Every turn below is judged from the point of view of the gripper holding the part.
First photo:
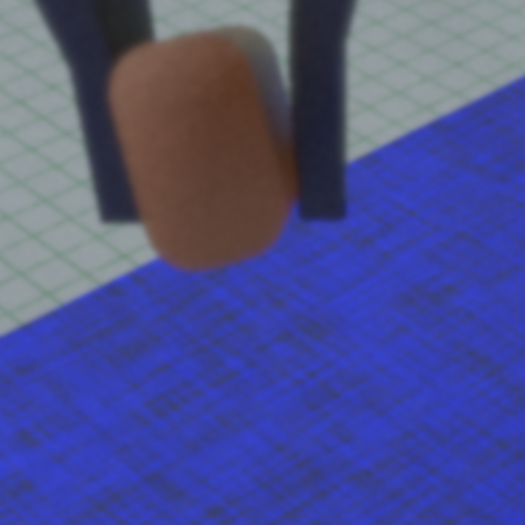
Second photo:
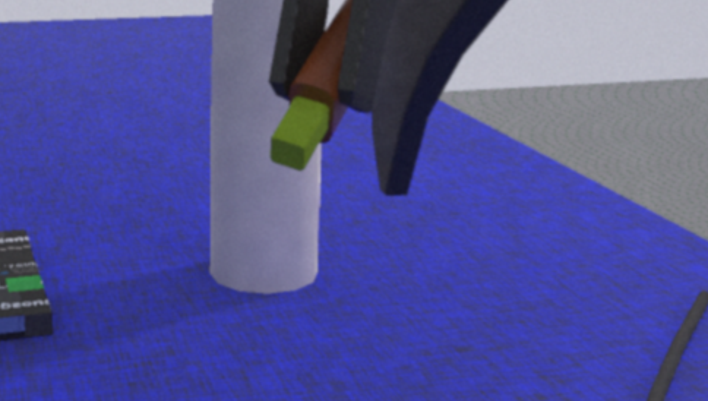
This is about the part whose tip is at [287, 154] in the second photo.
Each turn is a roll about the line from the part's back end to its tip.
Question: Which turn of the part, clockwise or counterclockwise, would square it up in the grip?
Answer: Clockwise
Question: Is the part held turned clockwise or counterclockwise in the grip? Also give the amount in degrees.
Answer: Counterclockwise, 13.7 deg
